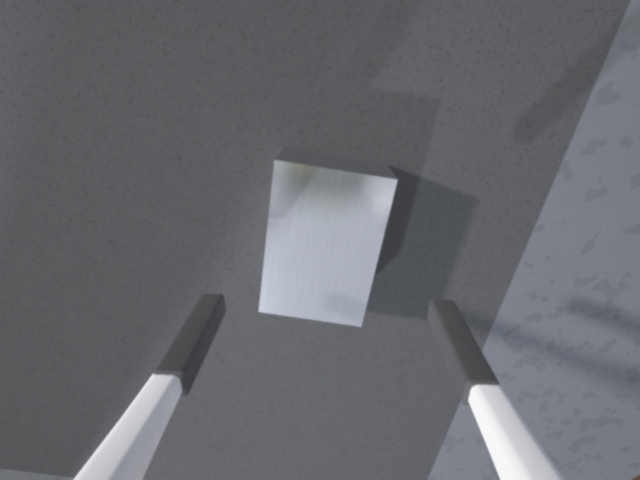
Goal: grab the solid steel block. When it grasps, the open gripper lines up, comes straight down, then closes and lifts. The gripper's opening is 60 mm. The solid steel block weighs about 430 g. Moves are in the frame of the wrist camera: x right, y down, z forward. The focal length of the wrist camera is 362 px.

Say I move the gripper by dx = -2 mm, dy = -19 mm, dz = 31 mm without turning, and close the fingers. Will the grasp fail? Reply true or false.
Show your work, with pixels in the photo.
Open fingertips: [241, 239] and [397, 243]
Their height above the table: 11 mm
Way in: clear.
The fingers overlap it by 13 mm from their tips.
Width at the pads: 40 mm
Once gripped, the pads press on it about 10° from head-on.
Weight: about 430 g
Center of mass: [322, 237], 2 mm horizontally from the middle of where it's gripped
The pads can hold that.
Answer: false

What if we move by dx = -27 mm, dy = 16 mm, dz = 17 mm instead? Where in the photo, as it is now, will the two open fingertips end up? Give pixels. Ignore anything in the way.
[158, 340] and [333, 345]
